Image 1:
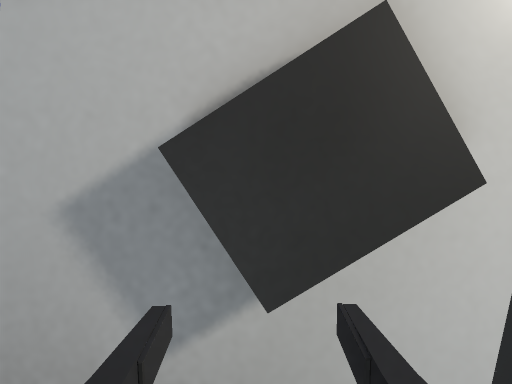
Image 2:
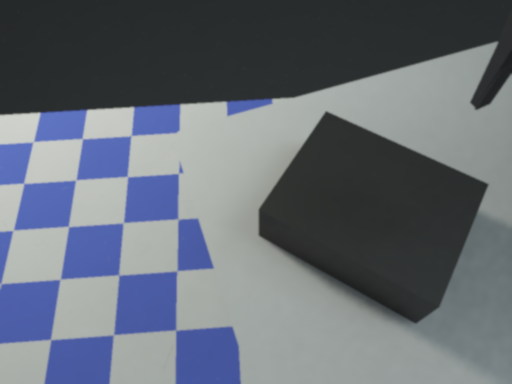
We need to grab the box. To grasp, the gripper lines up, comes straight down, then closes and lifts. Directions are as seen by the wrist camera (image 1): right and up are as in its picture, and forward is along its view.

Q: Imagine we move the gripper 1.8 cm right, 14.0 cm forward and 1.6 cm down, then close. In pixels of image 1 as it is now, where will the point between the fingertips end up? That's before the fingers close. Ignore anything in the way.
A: [279, 280]

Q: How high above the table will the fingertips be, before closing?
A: 2.4 cm

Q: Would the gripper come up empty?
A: Yes.
